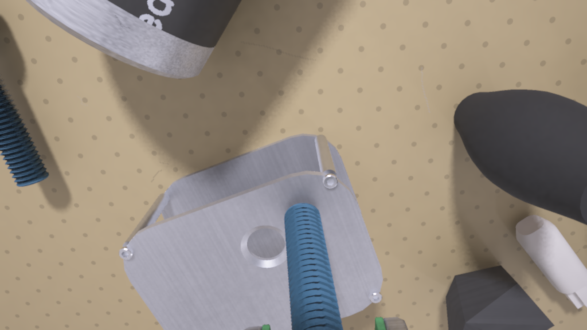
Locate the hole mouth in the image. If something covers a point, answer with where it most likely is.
(265, 247)

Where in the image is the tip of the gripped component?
(302, 216)

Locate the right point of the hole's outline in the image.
(285, 247)

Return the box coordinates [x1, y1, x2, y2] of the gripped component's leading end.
[284, 202, 319, 230]

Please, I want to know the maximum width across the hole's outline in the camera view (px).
39

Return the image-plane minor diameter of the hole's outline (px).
32

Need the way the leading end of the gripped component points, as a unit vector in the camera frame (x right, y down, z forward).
[-0.07, -0.52, 0.85]

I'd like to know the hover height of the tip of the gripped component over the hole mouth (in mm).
2.1

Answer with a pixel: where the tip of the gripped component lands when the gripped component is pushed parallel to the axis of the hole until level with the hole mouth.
(301, 213)

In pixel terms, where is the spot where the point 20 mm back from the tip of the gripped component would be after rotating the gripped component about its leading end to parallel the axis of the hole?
(304, 254)

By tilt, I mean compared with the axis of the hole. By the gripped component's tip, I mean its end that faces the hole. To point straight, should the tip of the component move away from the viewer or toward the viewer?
away

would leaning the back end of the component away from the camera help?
no

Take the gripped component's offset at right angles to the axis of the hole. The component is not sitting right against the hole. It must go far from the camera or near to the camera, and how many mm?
Far from the camera, by 13.5 mm.

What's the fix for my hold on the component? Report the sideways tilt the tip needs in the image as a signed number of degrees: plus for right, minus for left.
4°

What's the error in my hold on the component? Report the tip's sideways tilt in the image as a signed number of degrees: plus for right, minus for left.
-4°
